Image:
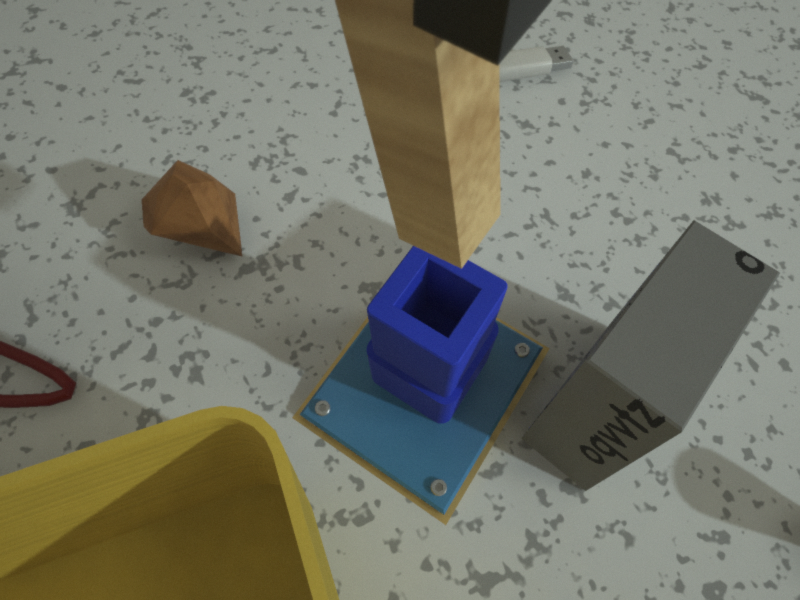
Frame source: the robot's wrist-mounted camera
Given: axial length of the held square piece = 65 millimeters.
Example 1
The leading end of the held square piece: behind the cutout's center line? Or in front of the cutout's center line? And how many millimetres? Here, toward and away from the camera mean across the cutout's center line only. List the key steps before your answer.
Tip at [449, 226], cutout at [437, 296]
Gap along the axis ≈ 28.5 mm
Pushed straight in, it lands at [441, 288]
Its miss has a component of 9.2 px away from the viewer
Scale that way ≈ 3.68 px/mm
Offset = 9.2 / 3.68 = 2.5 mm
Final answer: 2.5 mm behind

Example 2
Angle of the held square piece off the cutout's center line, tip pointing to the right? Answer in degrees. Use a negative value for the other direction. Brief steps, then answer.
Tip at [449, 226]
30 mm back along its center line: [433, 109]
If it were straight, that would be at [462, 122]
The difference has a component of 30.6 px to the left
At about 6.51 px/mm, that's 30.6 / 6.51 = 4.7 mm
Its tail end leans asin(4.7 / 30) = 9° that way, so its tip points to the right
Final answer: 9

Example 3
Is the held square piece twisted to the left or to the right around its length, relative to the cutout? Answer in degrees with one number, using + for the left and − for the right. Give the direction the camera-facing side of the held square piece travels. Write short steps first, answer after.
Across its tip, its midline runs from [419, 213] to [481, 241]
Matched to the cutout, that would run from [419, 213] to [481, 240]
So it's rolled about 1° to the left
Final answer: 1

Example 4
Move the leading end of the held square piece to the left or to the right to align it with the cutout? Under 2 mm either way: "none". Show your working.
Tip at [449, 226], cutout at [437, 296]
Gap along the axis ≈ 28.5 mm
Pushed straight in, it lands at [441, 288]
Its miss has a component of 3.0 px to the right
Scale that way ≈ 4.08 px/mm
Offset = 3.0 / 4.08 = 0.7 mm
Final answer: none

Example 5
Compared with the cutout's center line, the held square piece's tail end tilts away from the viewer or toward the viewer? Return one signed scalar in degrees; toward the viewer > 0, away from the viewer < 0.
-5

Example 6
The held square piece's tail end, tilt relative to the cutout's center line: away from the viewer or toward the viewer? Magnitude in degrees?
5° away
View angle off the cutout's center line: 25°
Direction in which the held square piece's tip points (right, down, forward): [0.15, 0.50, 0.85]
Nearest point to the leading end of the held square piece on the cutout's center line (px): [444, 236]
